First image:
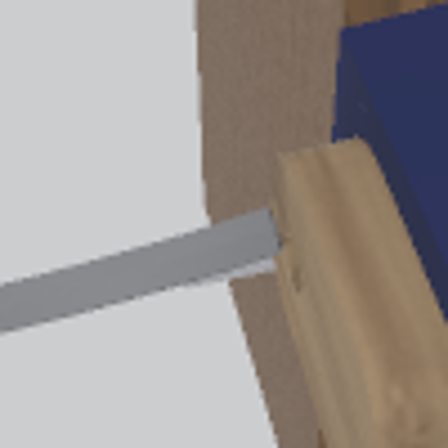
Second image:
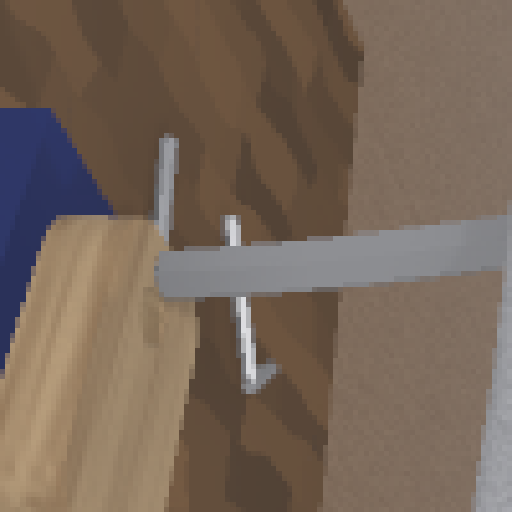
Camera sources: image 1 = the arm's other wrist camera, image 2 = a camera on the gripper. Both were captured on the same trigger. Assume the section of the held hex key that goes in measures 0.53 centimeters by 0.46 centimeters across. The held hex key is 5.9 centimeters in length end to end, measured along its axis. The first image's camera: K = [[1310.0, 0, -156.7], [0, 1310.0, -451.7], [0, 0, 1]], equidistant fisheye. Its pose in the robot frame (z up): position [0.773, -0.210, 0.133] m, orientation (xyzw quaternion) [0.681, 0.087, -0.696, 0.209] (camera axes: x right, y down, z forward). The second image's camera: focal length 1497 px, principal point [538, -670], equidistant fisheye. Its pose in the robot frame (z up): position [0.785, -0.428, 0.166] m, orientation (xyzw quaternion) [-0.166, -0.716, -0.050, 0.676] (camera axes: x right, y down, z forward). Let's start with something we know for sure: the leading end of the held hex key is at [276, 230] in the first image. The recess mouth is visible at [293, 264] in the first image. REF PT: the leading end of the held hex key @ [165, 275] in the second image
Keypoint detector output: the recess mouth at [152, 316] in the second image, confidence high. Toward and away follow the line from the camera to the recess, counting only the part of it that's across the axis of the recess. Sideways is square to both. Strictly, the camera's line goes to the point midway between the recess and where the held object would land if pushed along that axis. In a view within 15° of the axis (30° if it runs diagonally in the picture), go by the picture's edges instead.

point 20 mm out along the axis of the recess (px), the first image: [78, 306]
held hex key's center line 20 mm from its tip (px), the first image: [71, 291]
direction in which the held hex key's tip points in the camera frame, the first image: [0.95, -0.31, -0.09]
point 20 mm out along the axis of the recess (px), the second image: [364, 317]
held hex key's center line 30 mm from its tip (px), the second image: [469, 247]
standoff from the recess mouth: 0.5 mm
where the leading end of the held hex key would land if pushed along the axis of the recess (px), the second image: [161, 275]
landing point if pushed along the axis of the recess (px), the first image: [281, 229]
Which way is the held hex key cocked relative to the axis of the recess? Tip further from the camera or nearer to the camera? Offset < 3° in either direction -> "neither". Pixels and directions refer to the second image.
further
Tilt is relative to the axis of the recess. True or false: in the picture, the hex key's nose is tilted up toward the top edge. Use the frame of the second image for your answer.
False
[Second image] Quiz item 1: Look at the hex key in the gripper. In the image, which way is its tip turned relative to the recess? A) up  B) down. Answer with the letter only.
B
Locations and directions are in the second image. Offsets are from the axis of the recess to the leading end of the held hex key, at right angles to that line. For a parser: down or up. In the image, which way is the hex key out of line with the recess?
up
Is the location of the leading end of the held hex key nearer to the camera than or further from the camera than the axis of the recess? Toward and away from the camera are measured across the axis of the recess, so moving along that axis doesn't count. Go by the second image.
further
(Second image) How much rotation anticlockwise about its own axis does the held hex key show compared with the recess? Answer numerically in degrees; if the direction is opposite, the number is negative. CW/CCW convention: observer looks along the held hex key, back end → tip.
-0.7
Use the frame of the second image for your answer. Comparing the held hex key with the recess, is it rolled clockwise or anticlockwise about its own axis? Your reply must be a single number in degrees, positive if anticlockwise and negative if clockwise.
-0.7
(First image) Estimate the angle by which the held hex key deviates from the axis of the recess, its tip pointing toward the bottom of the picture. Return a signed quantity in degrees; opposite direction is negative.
-5.9
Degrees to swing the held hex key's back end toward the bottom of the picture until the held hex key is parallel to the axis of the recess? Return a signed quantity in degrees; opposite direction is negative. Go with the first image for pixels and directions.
-5.9
